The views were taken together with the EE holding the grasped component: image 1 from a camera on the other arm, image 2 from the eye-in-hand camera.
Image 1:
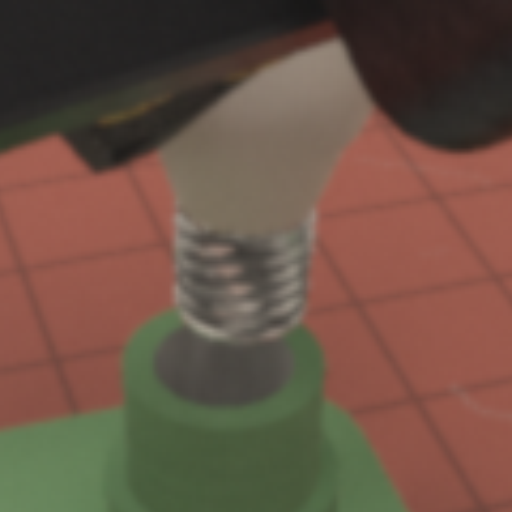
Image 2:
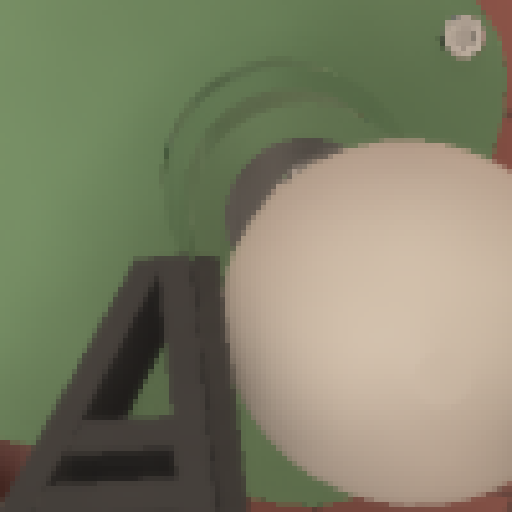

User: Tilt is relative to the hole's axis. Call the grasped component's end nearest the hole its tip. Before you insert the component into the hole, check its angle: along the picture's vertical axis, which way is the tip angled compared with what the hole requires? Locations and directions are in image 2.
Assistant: Up
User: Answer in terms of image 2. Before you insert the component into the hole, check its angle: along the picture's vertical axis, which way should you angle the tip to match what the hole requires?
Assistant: Down
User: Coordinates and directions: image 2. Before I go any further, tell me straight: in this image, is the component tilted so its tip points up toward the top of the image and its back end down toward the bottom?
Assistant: Yes
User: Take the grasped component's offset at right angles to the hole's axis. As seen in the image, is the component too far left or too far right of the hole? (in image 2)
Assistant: Too far right
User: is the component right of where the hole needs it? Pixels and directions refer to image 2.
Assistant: yes
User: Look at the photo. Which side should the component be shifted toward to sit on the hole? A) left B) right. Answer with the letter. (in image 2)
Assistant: A
